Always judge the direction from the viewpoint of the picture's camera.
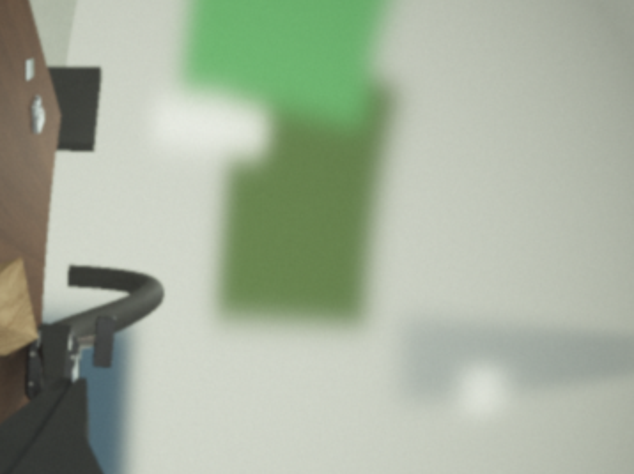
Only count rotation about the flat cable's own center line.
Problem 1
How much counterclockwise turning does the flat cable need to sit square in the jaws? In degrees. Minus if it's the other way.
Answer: +4
